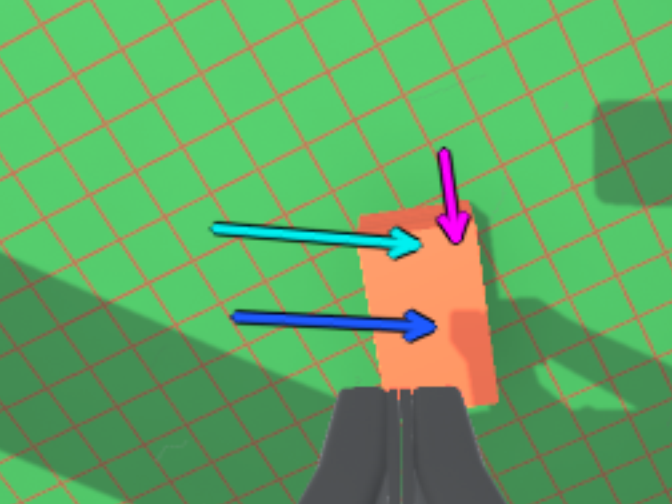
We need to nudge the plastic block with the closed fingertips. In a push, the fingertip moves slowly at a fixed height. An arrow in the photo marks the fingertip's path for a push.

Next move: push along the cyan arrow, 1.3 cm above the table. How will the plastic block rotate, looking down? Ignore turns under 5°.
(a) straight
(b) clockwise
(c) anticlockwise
b
